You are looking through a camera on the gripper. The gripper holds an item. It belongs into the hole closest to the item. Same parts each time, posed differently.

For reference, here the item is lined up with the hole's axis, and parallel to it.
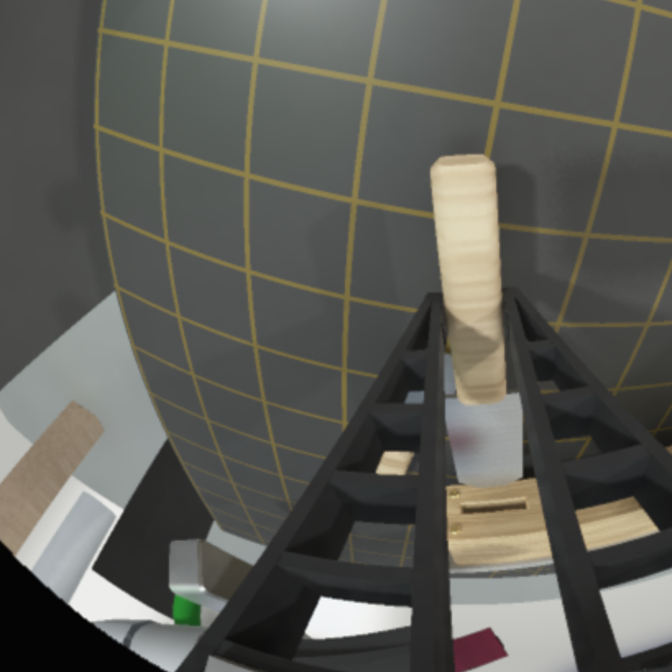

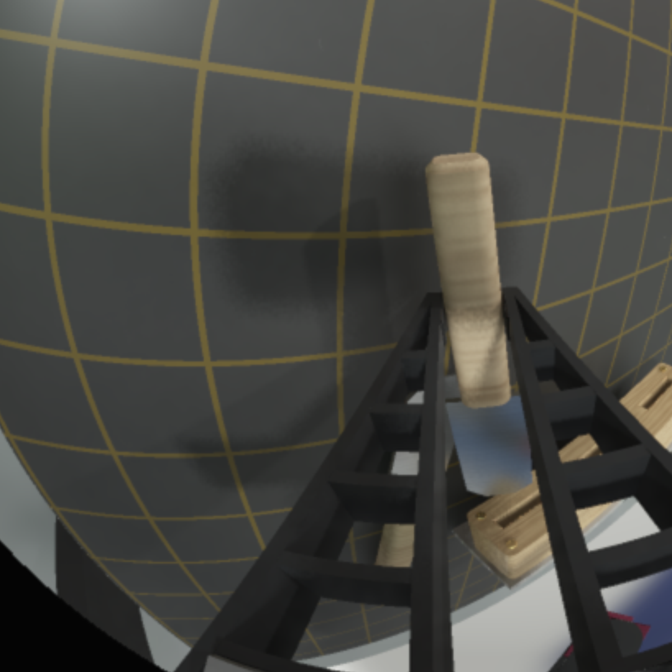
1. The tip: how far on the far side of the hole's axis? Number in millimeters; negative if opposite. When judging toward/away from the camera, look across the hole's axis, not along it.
-3
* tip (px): (501, 493)
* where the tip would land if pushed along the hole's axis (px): (503, 513)

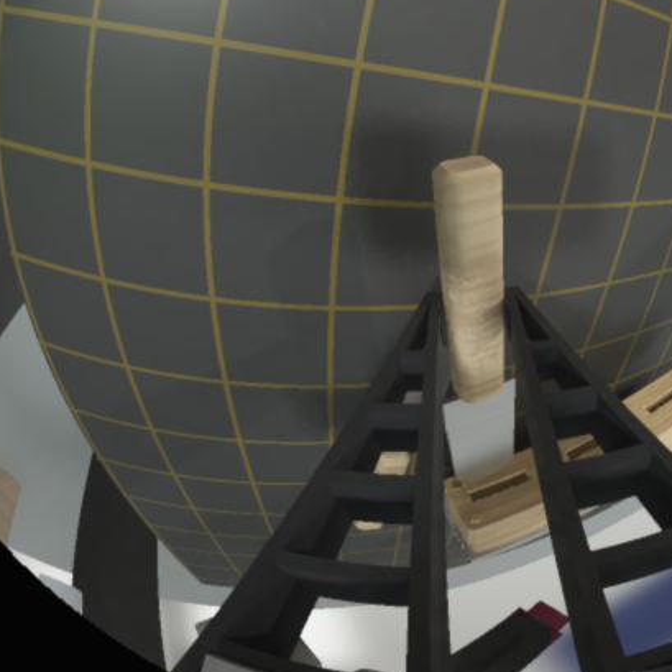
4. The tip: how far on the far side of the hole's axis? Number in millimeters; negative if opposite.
-2
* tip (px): (484, 475)
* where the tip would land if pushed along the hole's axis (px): (486, 490)

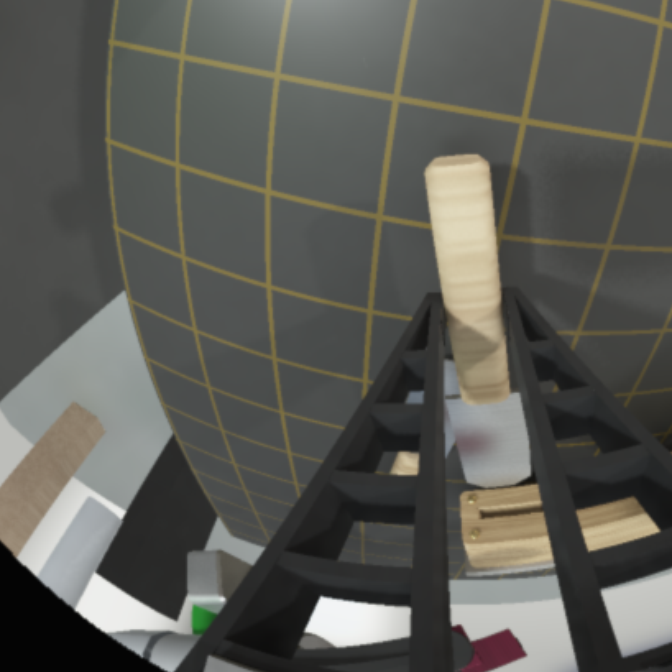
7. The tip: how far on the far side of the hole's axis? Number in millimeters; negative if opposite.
0
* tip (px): (499, 485)
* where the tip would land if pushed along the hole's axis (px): (501, 510)

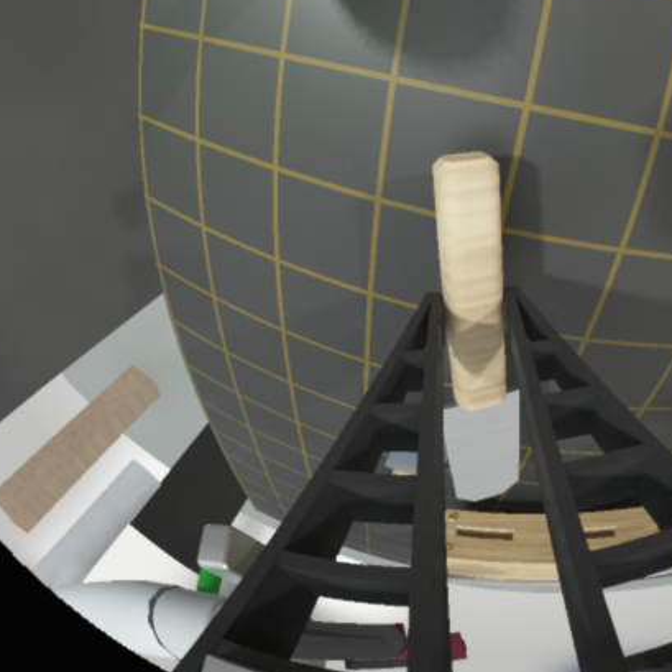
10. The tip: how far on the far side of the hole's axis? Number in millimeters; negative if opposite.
-4
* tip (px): (488, 496)
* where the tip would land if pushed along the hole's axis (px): (494, 538)
